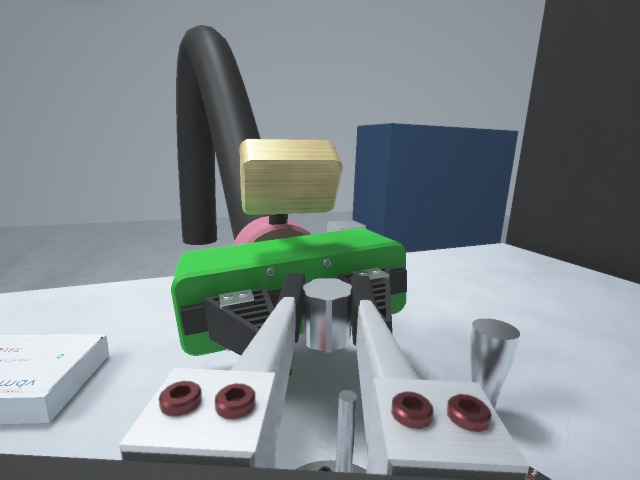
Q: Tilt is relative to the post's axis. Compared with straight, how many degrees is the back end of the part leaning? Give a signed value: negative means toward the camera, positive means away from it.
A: -4°

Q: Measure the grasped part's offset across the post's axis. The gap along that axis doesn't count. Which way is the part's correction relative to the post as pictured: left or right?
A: Right

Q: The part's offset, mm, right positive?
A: -8.0 mm

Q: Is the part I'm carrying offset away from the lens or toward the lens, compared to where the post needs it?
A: It's offset toward the lens.

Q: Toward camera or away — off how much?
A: 3.6 mm toward the camera.

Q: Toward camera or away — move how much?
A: 3.6 mm away from the camera.
